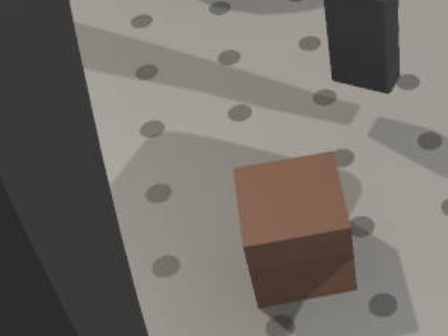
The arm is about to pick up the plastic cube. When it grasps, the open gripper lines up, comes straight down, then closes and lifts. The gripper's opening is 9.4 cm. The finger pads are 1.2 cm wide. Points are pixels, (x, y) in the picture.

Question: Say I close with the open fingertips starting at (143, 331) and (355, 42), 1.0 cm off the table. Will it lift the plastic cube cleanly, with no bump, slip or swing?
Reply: No.
